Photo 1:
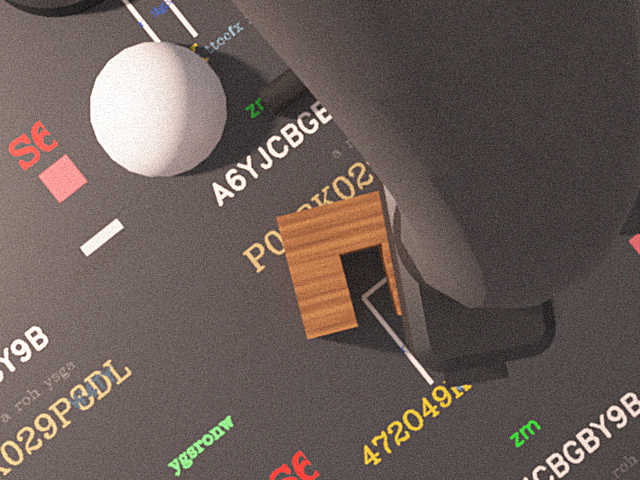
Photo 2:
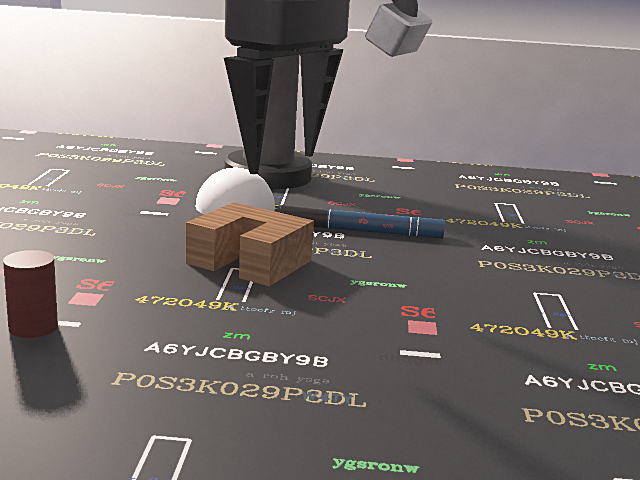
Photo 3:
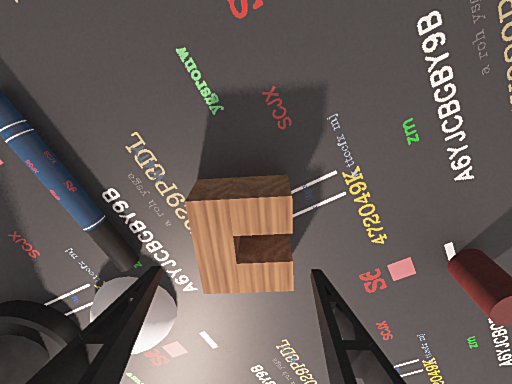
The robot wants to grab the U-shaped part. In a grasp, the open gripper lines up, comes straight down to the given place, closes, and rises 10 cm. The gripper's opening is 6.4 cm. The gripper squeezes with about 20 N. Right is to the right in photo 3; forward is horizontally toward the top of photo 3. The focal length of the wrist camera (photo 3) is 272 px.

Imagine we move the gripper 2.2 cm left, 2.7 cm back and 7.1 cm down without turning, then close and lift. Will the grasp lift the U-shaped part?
Yes
